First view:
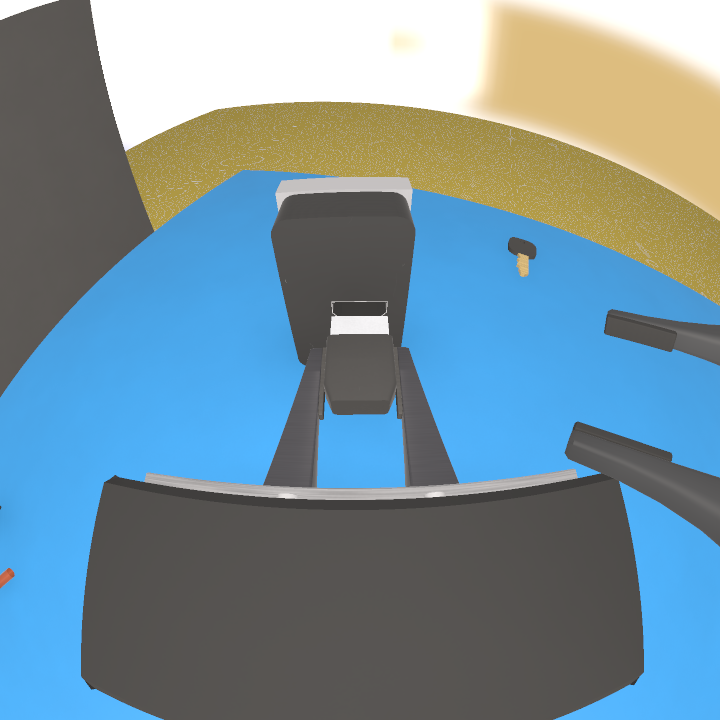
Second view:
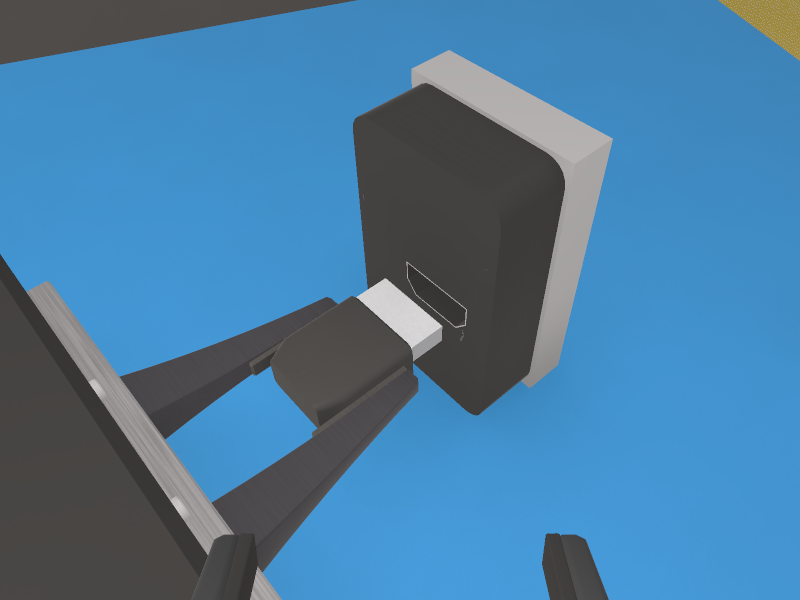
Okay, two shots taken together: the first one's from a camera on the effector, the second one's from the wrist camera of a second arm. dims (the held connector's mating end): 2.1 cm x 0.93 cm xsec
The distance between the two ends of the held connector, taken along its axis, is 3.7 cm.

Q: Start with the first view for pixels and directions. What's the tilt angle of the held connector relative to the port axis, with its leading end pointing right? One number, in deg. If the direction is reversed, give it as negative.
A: 0
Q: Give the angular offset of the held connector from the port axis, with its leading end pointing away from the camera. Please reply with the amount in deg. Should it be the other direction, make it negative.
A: 0
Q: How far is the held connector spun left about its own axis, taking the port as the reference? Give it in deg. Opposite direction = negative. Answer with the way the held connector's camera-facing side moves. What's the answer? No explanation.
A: 0
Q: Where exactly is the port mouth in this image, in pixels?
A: [359, 310]
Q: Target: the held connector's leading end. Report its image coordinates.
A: [359, 323]
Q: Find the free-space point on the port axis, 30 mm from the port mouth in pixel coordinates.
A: [360, 372]
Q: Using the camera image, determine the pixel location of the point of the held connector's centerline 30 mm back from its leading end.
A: [360, 390]
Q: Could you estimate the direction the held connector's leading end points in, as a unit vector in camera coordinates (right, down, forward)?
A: [-0.01, -0.79, 0.61]
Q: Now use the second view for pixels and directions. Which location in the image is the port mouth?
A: [435, 298]
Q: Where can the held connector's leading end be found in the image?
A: [414, 313]
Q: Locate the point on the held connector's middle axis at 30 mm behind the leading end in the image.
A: [317, 379]
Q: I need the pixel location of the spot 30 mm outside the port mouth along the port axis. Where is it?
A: [343, 362]
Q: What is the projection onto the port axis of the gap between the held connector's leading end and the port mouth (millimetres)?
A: 7 mm
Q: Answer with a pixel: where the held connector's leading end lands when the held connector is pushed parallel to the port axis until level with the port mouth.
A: [435, 298]
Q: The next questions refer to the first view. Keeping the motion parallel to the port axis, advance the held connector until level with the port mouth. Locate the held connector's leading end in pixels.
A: [359, 310]
